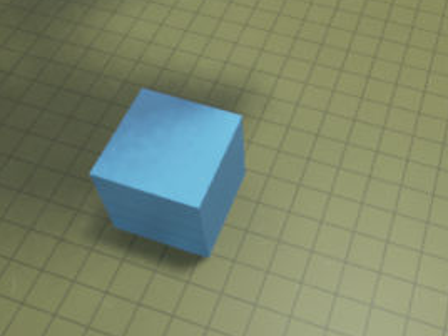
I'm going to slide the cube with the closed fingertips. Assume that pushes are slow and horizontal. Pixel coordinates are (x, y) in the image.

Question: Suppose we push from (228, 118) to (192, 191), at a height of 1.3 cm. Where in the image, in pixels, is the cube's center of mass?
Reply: (175, 173)

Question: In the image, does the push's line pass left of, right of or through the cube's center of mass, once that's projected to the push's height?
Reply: Right of it

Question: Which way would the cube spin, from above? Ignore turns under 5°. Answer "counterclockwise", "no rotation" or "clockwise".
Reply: clockwise
